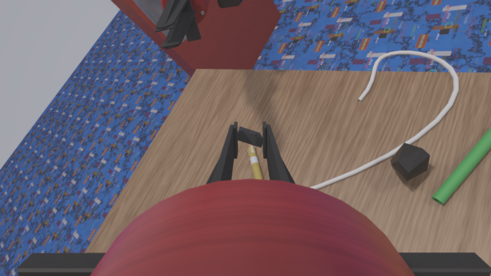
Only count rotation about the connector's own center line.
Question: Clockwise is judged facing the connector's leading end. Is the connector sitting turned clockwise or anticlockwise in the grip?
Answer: anticlockwise
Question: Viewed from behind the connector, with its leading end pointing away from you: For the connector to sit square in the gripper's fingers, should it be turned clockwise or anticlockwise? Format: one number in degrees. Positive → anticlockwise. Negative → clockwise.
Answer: +19
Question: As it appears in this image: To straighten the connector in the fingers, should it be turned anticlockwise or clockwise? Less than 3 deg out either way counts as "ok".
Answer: anticlockwise
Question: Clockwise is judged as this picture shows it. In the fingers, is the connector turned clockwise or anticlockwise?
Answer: clockwise
